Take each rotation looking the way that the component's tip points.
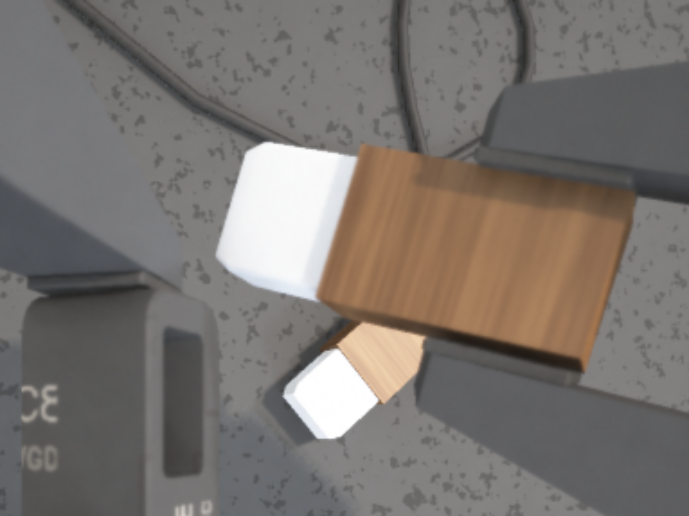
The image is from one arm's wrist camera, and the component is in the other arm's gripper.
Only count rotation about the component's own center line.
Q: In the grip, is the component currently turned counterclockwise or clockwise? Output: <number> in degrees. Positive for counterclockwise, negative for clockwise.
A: -9
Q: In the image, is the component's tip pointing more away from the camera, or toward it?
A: Away
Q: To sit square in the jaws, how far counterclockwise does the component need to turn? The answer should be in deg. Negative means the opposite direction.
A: 9
